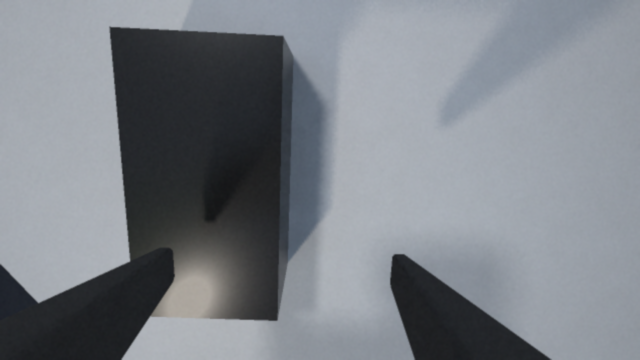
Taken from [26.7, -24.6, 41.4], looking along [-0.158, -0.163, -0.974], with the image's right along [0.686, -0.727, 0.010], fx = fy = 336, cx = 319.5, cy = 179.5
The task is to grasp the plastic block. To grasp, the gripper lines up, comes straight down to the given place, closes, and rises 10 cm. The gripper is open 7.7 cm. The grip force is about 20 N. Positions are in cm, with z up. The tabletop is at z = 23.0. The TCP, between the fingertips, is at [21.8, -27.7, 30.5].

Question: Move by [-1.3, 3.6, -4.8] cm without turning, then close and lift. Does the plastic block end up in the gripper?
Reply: Yes.

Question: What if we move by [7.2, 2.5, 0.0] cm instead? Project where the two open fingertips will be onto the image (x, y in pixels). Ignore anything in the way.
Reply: [252, 54] and [501, 63]

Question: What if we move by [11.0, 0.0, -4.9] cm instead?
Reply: [372, 45] and [544, 52]

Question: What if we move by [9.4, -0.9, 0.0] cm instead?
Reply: [381, 81] and [622, 90]

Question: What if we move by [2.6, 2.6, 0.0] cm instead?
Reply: [160, 159] and [393, 167]

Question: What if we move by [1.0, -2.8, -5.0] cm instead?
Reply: [270, 239] and [420, 243]

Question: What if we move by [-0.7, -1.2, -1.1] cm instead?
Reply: [198, 281] and [392, 286]

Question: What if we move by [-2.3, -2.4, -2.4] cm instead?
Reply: [206, 305] and [378, 309]
